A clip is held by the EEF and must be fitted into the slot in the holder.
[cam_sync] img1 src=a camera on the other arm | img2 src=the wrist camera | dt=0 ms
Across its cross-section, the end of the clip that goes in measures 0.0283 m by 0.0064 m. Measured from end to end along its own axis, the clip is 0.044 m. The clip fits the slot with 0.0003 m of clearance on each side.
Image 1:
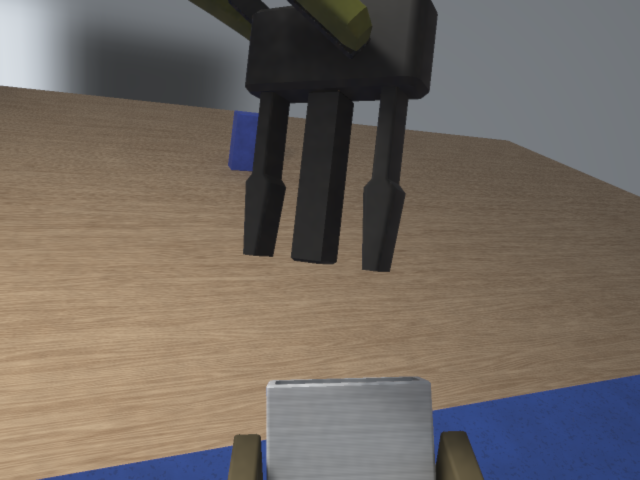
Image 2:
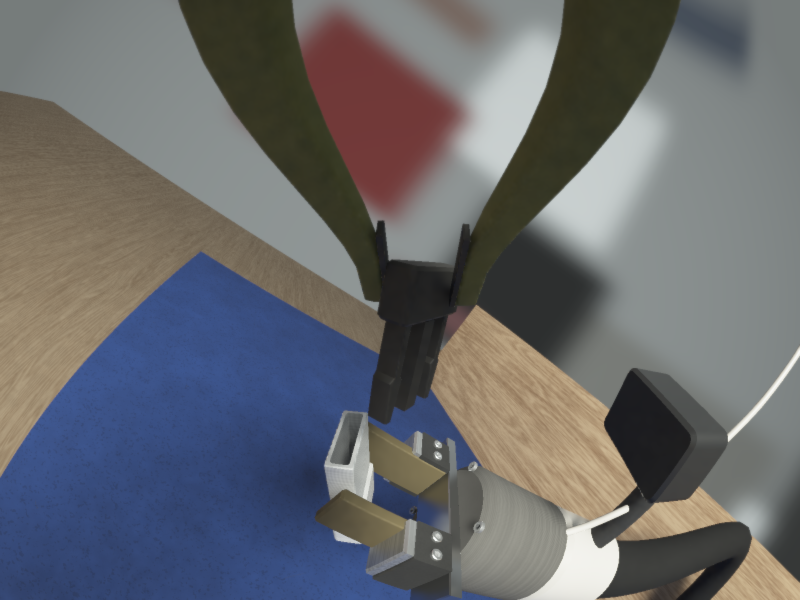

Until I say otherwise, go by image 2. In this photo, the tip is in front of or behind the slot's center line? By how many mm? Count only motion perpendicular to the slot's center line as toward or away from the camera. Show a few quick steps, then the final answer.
Image 2: tip at (400, 405), slot at (347, 436)
Image 1: tip at (313, 262), slot at (346, 380)
Let g be the gap along the axis, d the offset away from image 2's camera, and s the offset to the right in image 2
s ≈ 17.8 mm
In image 2 it looks 8.4 mm out along the axis: 0.75 g + 0.66 d - 0.06 s = 8.4
In image 1 it looks -5.0 mm across the axis (right is positive): 0.96 d + 0.26 s = -5.0
Solving: g = 21.4 mm, d = -10.0 mm
=> in front, 10.0 mm
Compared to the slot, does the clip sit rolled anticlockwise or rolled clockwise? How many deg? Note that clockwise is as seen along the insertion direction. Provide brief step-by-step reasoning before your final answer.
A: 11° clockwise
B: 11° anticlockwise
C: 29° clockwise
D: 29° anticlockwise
Across its tip, its midline runs from (391, 401) to (409, 409)
Matched to the slot, that would run from (390, 403) to (410, 407)
So it's rolled about 29° clockwise
=> C
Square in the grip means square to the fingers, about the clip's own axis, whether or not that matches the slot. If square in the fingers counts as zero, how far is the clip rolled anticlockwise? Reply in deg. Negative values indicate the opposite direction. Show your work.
Across its tip, its midline runs from (391, 401) to (409, 409)
Square in the fingers, that would run from (390, 403) to (410, 407)
So it's rolled about 29° clockwise
=> -29
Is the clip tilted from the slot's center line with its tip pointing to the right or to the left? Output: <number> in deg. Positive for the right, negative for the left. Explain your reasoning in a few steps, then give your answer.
Tip at (400, 405)
30 mm back along its center line: (421, 311)
If it were straight, that would be at (403, 313)
The difference has a component of 19.6 px to the right
At about 3.65 px/mm, that's 19.6 / 3.65 = 5.4 mm
Its rear end leans asin(5.4 / 30) = 10° that way, so its tip points to the left
=> -10
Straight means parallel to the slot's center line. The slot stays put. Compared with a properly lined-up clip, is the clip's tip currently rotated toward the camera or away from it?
The tip is rotated 5° toward the camera.
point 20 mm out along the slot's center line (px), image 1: (343, 281)
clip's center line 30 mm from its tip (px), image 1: (332, 88)
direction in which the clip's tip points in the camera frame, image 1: [-0.11, 0.99, -0.01]
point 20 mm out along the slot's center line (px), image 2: (344, 392)
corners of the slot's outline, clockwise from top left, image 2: (346, 412), (363, 414), (349, 465), (329, 462)
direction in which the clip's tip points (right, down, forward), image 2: [-0.19, 0.96, 0.20]
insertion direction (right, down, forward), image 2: [-0.02, 0.95, 0.31]
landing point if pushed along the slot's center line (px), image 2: (398, 454)
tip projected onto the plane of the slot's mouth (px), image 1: (316, 394)
